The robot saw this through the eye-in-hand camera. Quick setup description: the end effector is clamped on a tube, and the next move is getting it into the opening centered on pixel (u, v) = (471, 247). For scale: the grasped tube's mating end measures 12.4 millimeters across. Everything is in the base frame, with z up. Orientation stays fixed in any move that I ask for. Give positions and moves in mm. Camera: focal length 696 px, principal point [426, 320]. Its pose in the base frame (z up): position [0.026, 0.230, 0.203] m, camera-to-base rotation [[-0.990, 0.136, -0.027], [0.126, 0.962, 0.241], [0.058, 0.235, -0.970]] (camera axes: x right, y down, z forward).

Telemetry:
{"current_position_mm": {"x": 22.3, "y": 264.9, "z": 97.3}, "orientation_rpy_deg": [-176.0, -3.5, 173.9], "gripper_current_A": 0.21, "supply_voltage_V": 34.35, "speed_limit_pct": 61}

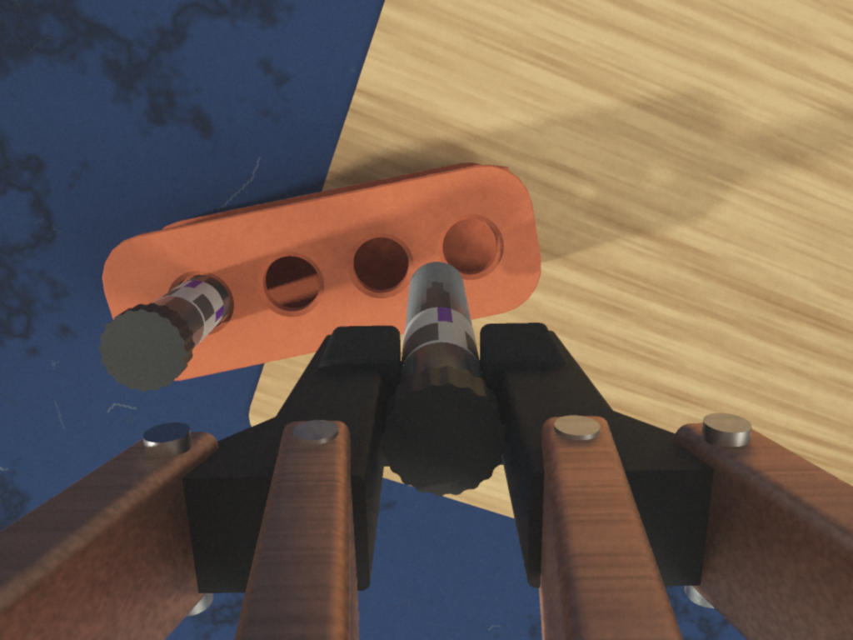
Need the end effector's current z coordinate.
97.3

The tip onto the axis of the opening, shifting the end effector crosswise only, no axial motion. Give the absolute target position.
{"x": 12.3, "y": 258.8, "z": 97.3}
